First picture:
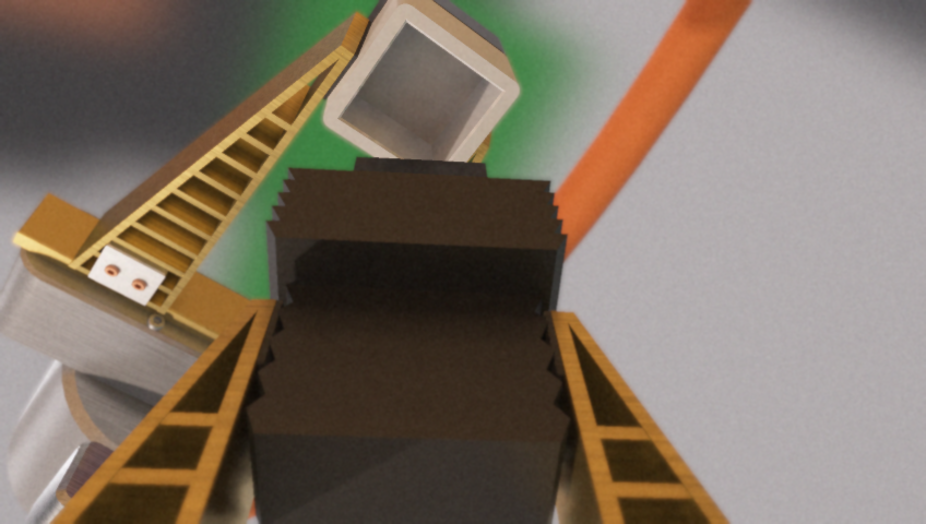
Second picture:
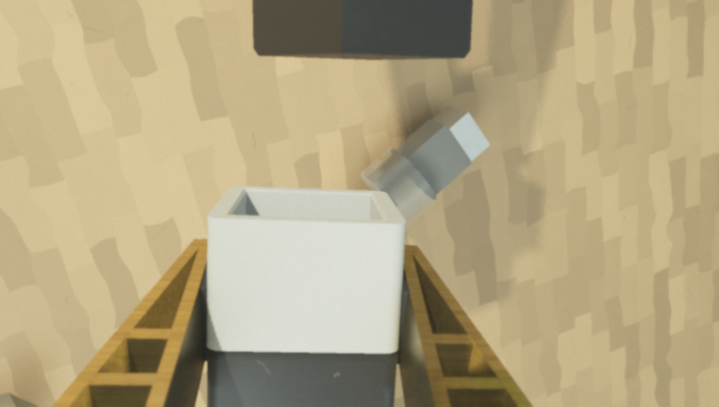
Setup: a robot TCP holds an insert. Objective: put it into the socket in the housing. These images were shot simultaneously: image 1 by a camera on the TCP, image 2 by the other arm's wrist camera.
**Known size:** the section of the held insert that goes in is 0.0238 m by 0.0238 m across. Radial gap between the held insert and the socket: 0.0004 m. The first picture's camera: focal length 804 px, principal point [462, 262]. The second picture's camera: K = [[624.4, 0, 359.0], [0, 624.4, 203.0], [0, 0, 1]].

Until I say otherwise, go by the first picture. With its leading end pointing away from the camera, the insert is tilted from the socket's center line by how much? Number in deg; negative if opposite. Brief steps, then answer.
Leading end at [418, 215]
50 mm back along its center line: [411, 373]
If it were straight, that would be at [425, 375]
The difference has a component of 3.0 px towards the camera
At about 5.79 px/mm, that's 3.0 / 5.79 = 0.5 mm
Its rear end leans asin(0.5 / 50) = 1° that way, so its leading end points away from the camera
Final answer: 1
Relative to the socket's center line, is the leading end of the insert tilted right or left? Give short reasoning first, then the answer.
Leading end at [418, 215]
50 mm back along its center line: [411, 373]
If it were straight, that would be at [425, 375]
The difference has a component of 13.0 px left
At about 7.26 px/mm, that's 13.0 / 7.26 = 1.8 mm
Its rear end leans asin(1.8 / 50) = 2° that way, so its leading end points right
Final answer: right
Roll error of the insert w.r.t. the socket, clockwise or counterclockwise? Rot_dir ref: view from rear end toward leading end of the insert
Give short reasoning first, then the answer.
Across its leading end, its midline runs from [359, 212] to [477, 217]
Matched to the socket, that would run from [369, 183] to [465, 245]
So it's rolled about 33° counterclockwise
Final answer: counterclockwise
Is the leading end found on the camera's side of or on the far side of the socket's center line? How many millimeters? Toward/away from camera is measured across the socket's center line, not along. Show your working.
The first picture: leading end at [418, 215], socket at [421, 105]
The second picture: leading end at [359, 57], socket at [308, 202]
Let g be the gap along the axis, d the offset away from the first picture's camera, and s the offset to the right in the first picture
s ≈ -1.6 mm
In the first picture it looks 20.7 mm out along the axis: 0.32 g + 0.95 d + 0.01 s = 20.7
In the second picture it looks 22.6 mm out along the axis: 0.98 g - 0.15 d + 0.11 s = 22.6
Solving: g = 25.3 mm, d = 13.3 mm
Final answer: 13.3 mm to the far side
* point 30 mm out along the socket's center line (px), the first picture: [424, 159]
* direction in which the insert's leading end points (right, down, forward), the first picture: [-0.03, -0.49, 0.87]
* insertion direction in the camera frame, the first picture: [-0.06, -0.50, 0.87]
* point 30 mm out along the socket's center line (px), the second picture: [314, 28]
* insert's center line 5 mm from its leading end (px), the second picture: [359, 23]
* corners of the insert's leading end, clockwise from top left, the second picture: [258, 56], [342, 53], [464, 58], [371, 60]
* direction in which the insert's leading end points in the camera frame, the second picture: [-0.02, 0.98, 0.20]
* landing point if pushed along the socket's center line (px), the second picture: [351, 217]
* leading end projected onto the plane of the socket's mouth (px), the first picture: [416, 164]
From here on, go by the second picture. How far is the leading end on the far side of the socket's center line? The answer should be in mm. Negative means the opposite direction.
-11.3
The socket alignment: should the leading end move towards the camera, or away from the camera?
away
